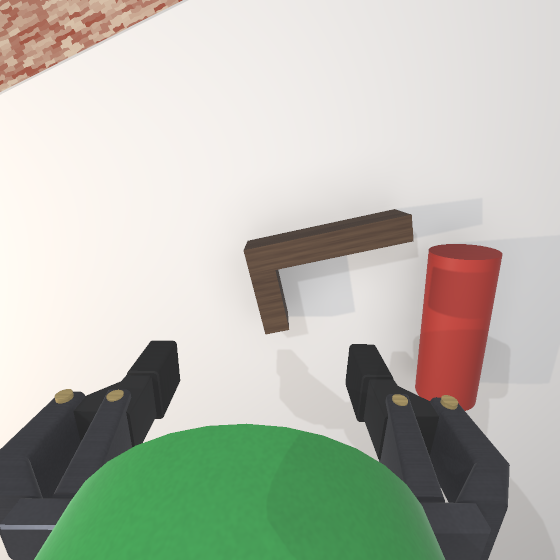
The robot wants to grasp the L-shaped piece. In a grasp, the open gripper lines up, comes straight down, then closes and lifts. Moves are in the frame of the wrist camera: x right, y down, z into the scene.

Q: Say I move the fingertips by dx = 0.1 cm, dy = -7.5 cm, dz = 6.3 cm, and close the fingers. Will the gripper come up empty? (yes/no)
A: yes

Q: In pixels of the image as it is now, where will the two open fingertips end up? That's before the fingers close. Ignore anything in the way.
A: (213, 214) and (326, 217)
